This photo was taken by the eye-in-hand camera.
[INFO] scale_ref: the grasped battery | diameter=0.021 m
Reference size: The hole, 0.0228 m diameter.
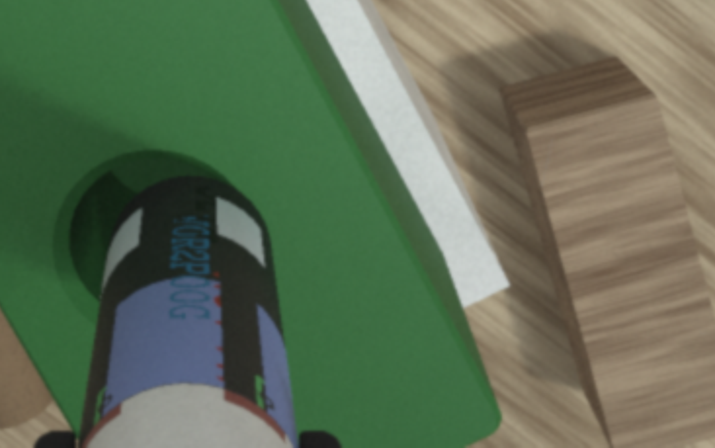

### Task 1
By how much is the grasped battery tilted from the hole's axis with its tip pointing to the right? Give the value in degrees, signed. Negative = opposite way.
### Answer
-1
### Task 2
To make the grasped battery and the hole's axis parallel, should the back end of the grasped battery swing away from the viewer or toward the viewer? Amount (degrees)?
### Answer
Away, 1 degree
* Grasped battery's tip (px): (190, 252)
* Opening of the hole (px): (155, 248)
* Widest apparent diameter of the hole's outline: 176 px
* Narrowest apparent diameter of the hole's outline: 165 px
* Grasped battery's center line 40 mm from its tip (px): (188, 427)
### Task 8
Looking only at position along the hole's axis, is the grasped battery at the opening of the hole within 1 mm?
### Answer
Yes
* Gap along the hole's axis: 0.5 mm
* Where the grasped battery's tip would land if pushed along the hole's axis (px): (190, 251)
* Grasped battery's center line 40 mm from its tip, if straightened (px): (178, 435)
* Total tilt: 2 degrees
